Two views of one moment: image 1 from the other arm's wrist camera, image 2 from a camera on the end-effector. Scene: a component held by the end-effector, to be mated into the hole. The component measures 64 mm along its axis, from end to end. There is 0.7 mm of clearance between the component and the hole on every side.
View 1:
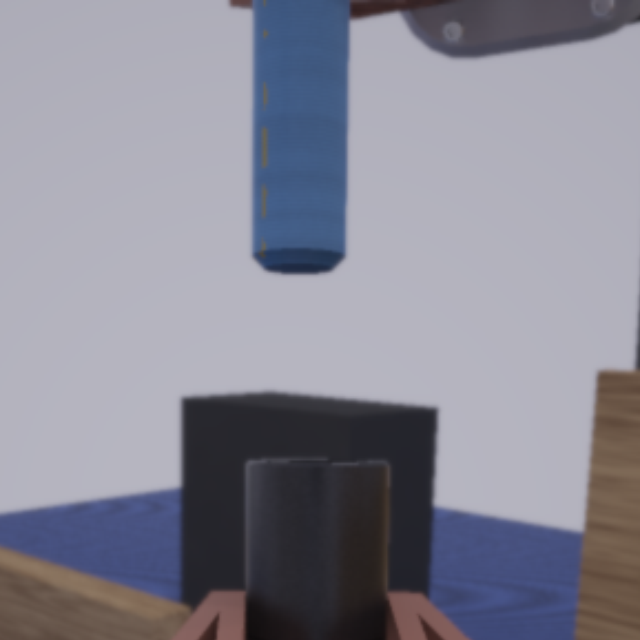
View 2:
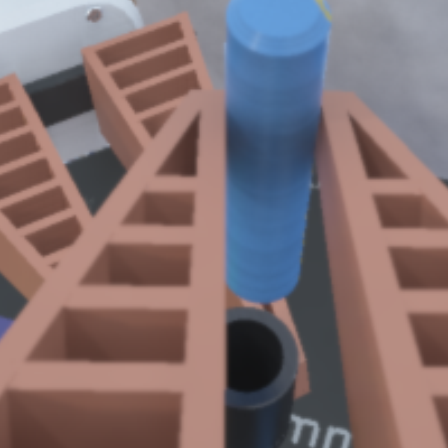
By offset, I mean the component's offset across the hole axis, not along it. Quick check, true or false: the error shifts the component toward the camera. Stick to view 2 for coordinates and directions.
False

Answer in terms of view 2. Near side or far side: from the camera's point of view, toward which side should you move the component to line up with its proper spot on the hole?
Near side

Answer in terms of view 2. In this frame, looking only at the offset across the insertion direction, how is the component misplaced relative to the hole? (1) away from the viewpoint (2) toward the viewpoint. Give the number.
1

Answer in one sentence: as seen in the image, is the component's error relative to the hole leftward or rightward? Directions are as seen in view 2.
Its error is rightward.
